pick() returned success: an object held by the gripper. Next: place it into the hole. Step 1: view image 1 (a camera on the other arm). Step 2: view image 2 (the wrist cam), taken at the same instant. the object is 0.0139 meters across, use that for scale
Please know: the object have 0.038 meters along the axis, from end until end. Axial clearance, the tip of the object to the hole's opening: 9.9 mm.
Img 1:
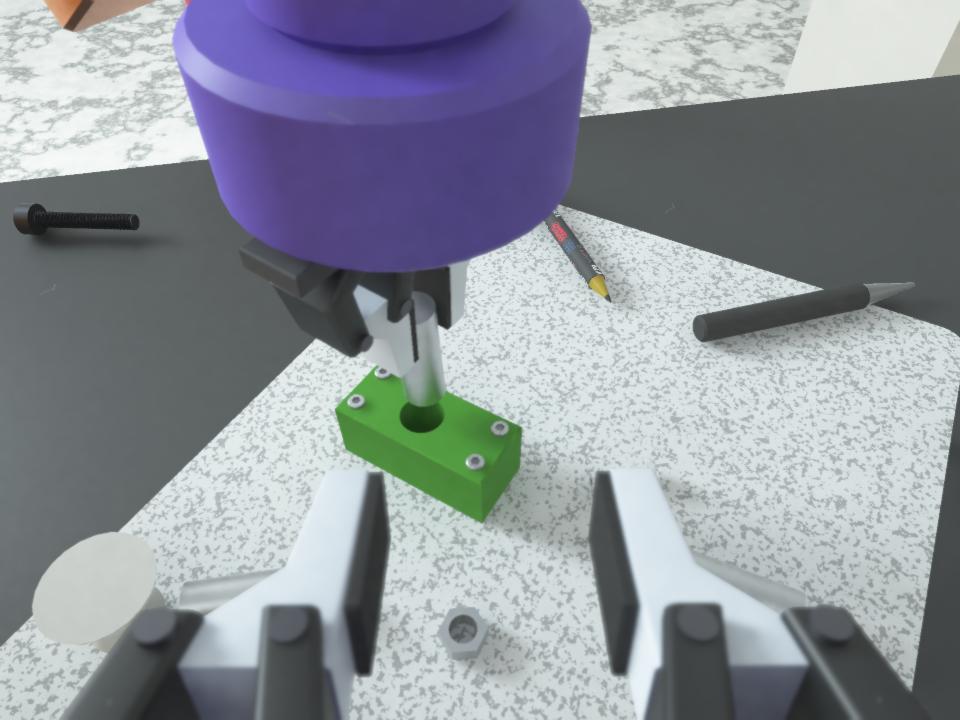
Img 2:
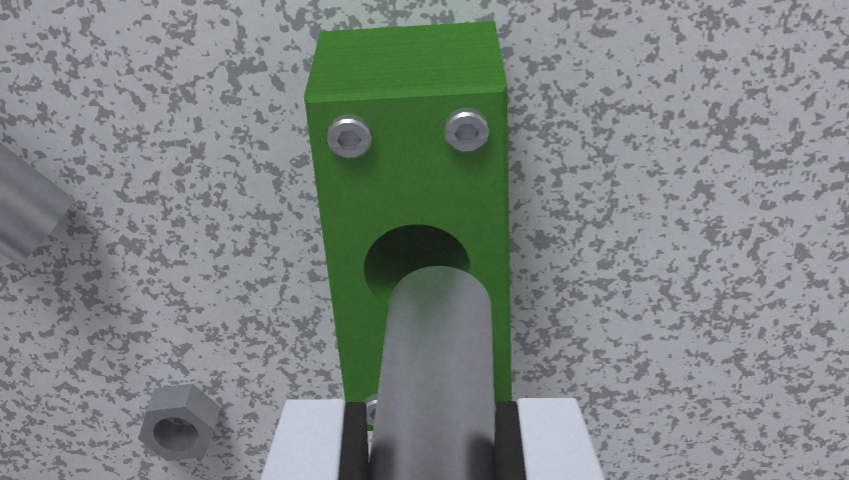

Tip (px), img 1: (424, 389)
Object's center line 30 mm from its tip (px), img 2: (432, 471)
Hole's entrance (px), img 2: (417, 270)
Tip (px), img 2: (440, 308)
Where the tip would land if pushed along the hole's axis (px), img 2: (438, 267)
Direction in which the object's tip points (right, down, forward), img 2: [0.05, -0.54, 0.84]
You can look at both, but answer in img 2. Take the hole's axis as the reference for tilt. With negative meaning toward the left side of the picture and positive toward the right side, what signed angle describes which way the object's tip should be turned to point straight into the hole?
-3°
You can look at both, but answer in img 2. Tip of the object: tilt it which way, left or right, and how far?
3° to the left
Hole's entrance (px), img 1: (422, 414)
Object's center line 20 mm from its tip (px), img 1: (418, 350)
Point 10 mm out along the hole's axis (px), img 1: (419, 396)
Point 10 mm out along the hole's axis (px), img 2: (417, 311)
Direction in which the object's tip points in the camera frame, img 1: [0.04, 0.64, 0.77]
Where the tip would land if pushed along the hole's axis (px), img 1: (426, 408)
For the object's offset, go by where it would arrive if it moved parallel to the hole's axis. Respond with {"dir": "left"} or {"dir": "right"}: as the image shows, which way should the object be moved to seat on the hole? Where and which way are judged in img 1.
{"dir": "left"}
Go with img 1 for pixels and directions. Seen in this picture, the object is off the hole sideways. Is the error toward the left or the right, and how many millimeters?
Toward the right, 1.9 mm
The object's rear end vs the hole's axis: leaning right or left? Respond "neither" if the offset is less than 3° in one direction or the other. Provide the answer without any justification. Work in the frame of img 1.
neither
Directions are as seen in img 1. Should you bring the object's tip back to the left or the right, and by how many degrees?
The left, 2°
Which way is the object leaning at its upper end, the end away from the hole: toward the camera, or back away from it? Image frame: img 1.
Toward the camera
